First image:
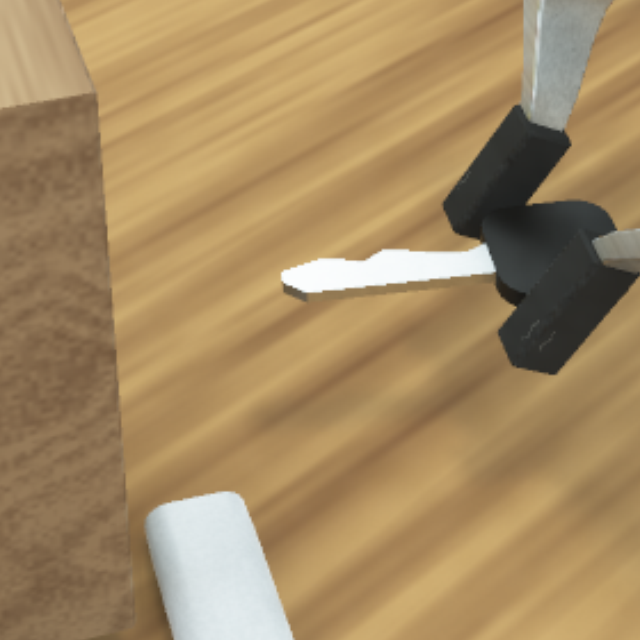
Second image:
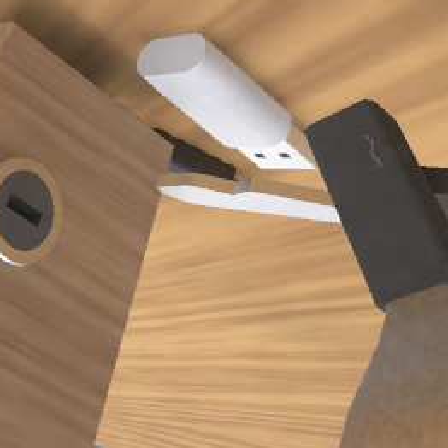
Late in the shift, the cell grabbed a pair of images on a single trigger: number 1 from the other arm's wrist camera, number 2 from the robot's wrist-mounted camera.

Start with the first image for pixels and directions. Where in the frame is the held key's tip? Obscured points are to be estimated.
(282, 282)

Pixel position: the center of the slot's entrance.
(84, 298)

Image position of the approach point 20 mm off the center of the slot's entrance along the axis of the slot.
(226, 270)

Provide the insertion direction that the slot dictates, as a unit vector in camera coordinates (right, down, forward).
[-0.96, 0.17, -0.22]

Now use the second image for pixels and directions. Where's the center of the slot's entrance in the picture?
(24, 210)

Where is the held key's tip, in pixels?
(161, 184)

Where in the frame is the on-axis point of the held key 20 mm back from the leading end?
(300, 199)

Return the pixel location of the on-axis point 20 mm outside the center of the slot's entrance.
(112, 214)

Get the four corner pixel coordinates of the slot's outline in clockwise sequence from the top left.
(10, 192), (42, 213), (38, 227), (6, 206)

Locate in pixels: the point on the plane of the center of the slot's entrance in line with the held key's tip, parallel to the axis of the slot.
(30, 182)

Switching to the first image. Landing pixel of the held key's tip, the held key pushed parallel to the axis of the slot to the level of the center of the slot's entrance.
(86, 322)

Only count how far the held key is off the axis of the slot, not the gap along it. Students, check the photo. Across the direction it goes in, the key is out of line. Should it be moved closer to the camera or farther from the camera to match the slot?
Closer

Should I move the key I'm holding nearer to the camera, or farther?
I should move it nearer.

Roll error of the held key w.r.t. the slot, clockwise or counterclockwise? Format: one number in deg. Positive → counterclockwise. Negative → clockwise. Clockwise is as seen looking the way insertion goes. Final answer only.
1

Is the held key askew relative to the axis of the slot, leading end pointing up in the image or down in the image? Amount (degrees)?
Up, 5°

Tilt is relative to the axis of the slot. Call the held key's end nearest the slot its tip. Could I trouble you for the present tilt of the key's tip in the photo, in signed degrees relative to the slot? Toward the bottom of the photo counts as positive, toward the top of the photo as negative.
-5°

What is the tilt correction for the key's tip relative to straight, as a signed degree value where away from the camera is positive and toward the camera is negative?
-8°

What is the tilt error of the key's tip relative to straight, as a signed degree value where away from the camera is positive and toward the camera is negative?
+8°

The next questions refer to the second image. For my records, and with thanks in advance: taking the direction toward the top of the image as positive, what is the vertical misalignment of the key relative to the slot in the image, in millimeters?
+4.5 mm
